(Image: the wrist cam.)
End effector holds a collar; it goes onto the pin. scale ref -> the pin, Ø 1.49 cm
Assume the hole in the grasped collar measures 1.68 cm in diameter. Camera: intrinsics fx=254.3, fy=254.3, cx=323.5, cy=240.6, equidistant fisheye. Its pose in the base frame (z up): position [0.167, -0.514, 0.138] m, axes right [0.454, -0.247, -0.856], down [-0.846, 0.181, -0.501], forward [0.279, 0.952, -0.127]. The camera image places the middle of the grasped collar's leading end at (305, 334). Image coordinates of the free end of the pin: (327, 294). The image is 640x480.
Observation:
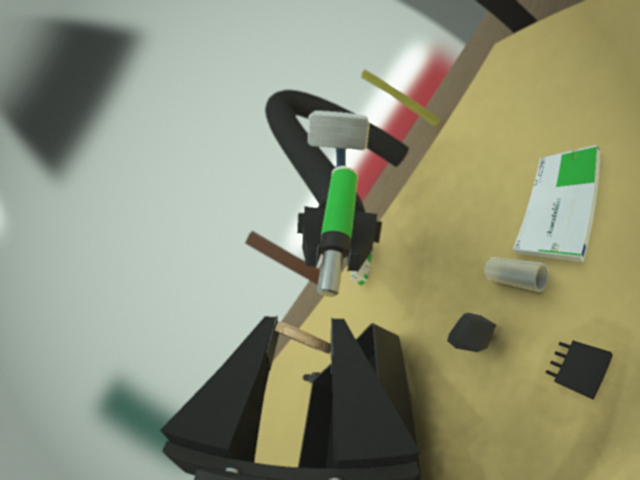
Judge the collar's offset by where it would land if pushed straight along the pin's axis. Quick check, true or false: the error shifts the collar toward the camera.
True
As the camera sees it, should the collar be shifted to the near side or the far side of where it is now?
the far side
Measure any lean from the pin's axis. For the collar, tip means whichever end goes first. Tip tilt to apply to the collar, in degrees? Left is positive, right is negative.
+14.2°
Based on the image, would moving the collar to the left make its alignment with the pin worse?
Yes
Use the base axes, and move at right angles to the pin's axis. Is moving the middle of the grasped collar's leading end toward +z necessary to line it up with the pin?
No
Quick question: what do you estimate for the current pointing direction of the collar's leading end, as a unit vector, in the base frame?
[0.99, 0.15, 0.03]
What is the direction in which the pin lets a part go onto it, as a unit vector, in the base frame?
[0.94, 0.23, 0.26]
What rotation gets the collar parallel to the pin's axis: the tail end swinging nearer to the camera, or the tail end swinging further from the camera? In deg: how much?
Nearer, 0.8°
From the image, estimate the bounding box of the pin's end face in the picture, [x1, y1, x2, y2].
[319, 291, 335, 296]
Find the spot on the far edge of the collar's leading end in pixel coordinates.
(306, 336)
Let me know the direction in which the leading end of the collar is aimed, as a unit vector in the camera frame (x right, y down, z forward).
[0.39, -0.82, 0.42]
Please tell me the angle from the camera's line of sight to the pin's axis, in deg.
75.0°
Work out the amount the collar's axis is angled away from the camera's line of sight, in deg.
86.1°
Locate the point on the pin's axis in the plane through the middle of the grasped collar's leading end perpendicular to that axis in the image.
(320, 338)
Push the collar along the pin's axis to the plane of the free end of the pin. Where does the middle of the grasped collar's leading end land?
(313, 287)
